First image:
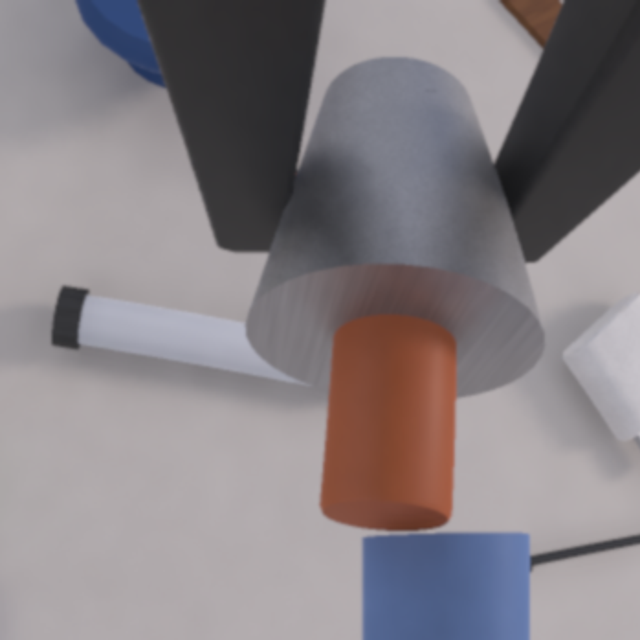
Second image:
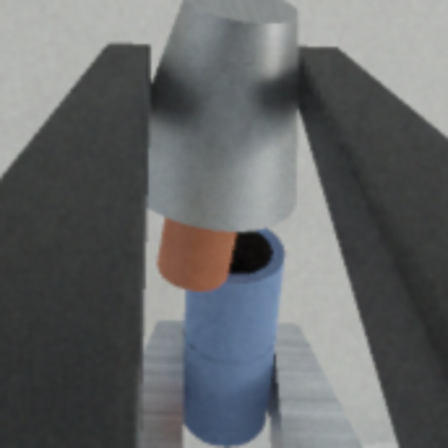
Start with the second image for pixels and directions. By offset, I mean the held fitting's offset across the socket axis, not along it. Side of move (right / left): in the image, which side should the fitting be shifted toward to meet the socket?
Right
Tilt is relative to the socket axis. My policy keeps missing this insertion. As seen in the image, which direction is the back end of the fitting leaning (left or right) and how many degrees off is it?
Right, 6 degrees
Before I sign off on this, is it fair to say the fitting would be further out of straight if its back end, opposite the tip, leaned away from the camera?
Yes
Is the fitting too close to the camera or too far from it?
Too close
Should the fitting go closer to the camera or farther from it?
Farther
